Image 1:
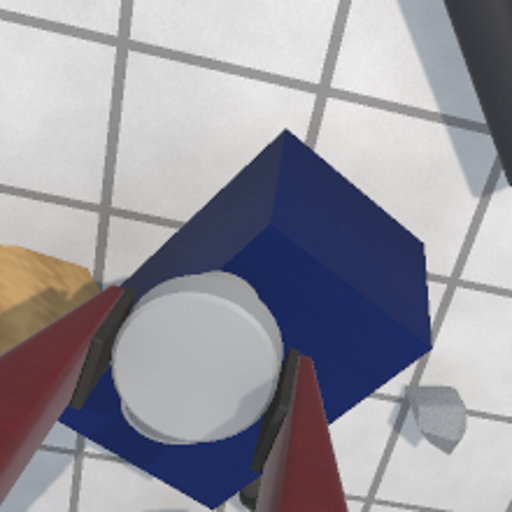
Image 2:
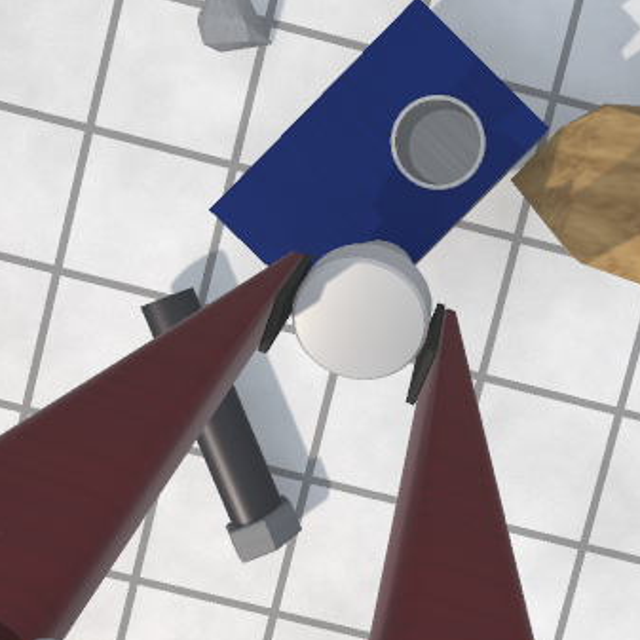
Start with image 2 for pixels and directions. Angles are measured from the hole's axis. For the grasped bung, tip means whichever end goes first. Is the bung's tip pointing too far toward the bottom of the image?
No

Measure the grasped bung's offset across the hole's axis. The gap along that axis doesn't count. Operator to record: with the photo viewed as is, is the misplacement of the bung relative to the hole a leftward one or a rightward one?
Leftward

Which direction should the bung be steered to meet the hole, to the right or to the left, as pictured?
It should be steered to the right.

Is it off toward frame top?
No

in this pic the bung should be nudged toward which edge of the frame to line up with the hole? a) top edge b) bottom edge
a
